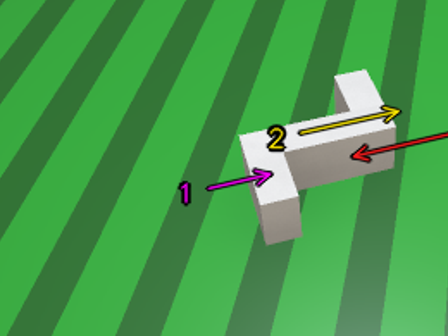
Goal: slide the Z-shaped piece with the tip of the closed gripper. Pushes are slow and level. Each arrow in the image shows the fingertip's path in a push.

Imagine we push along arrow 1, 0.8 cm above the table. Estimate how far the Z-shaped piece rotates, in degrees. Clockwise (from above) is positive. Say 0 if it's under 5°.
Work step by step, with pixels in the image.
The push goes from (208, 188) to (269, 174).
In the image, it goes mostly right.
The center of mass is at (318, 152). Projected to the push's height, it's at (319, 163).
The push's line passes through the center of mass.
Pushing right, through the center of mass, slides it with almost no turn.
Answer: 0
